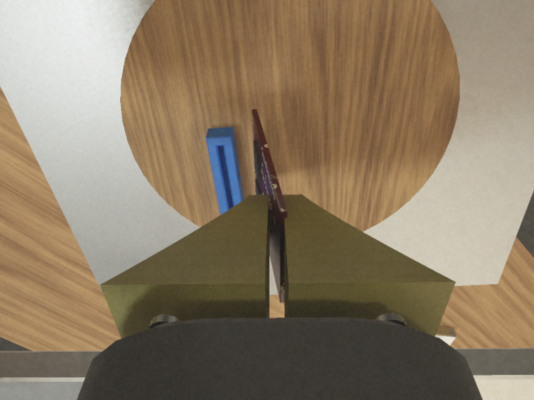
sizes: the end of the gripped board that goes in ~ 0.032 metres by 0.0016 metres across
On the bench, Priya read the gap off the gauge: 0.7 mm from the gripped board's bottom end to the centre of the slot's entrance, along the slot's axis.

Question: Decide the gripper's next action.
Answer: Tilt the gripped board's back end 10° to the left, pivoting on its tip. Roll it 3° anticlockwise, as seen from its back end. Move the gripped board 0.9 cm to the left and 1.5 cm further from the camera. Then push it straight in.
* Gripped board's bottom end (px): (256, 153)
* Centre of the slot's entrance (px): (227, 186)
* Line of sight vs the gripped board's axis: 33°
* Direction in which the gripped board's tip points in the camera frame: [-0.16, -0.63, 0.76]
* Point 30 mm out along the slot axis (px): (218, 245)
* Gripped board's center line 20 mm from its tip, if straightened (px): (253, 188)
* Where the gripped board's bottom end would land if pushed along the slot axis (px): (256, 152)
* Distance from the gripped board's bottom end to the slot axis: 1.8 cm
